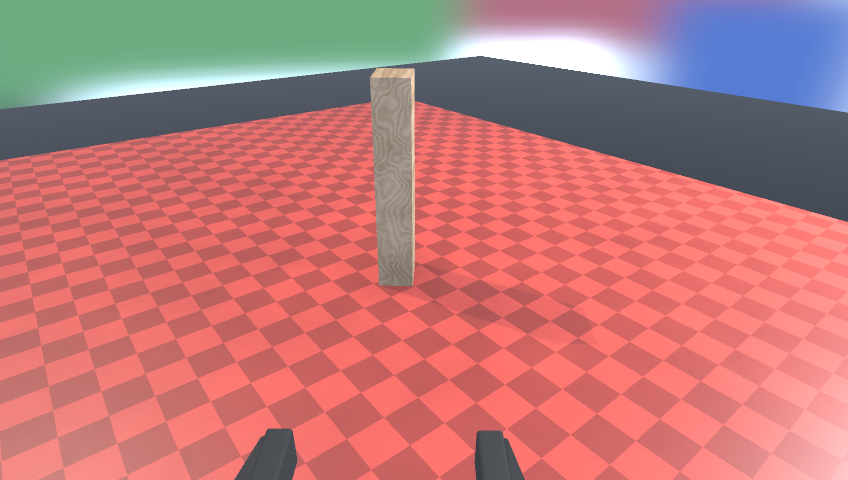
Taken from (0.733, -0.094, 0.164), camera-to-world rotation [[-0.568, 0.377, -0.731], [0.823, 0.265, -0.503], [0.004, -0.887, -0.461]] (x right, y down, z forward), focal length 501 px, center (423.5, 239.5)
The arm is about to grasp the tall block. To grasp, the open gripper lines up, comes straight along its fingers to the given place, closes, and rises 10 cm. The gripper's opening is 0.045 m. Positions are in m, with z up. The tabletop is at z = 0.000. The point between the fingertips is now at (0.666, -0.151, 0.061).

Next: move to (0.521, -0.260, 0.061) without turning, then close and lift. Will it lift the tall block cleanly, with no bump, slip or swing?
Yes
